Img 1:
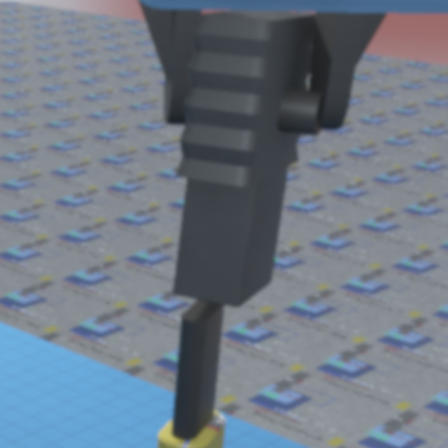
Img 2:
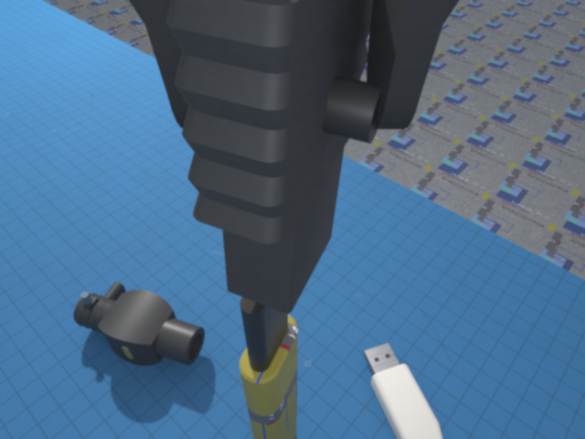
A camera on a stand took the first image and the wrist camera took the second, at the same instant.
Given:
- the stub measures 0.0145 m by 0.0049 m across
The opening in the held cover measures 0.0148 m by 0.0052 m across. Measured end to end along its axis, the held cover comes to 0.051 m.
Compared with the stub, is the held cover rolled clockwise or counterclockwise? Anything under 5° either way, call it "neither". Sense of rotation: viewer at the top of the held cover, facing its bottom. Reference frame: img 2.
neither
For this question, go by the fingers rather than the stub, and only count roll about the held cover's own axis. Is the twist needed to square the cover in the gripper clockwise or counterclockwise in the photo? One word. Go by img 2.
counterclockwise
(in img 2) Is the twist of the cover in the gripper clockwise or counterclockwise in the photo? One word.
clockwise
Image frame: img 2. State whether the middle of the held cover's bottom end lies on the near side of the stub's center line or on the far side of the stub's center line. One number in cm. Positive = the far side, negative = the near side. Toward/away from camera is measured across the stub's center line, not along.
0.25
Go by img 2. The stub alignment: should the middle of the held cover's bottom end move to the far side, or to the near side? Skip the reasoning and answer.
near side
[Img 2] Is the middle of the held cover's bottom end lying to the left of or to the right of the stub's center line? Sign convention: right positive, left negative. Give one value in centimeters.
0.38
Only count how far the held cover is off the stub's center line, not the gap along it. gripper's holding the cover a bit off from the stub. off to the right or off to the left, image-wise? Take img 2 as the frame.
to the right
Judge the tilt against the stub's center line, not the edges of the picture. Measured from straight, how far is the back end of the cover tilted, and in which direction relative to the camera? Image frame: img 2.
4°, away from the camera
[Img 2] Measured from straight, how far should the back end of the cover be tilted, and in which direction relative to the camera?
4°, toward the camera
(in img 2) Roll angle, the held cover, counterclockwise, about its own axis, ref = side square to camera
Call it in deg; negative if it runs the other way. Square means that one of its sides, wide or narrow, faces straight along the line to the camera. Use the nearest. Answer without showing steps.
-22
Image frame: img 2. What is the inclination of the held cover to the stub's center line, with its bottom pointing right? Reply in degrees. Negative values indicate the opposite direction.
-3
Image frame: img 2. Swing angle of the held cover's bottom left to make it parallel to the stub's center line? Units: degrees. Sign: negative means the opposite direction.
-3
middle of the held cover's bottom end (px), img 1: [222, 288]
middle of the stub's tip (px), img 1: [203, 308]
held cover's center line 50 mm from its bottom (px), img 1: [260, 18]
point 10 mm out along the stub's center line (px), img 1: [207, 258]
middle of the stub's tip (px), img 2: [264, 283]
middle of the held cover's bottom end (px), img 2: [282, 262]
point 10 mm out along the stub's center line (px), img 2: [261, 250]
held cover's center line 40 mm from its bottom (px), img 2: [292, 56]
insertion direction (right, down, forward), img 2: [0.00, 0.70, 0.72]
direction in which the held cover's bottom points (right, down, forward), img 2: [-0.05, 0.75, 0.66]
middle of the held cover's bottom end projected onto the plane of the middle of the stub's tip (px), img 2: [282, 272]
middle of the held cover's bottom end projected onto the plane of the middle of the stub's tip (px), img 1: [221, 304]
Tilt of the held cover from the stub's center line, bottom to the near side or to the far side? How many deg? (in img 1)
near side, 5°
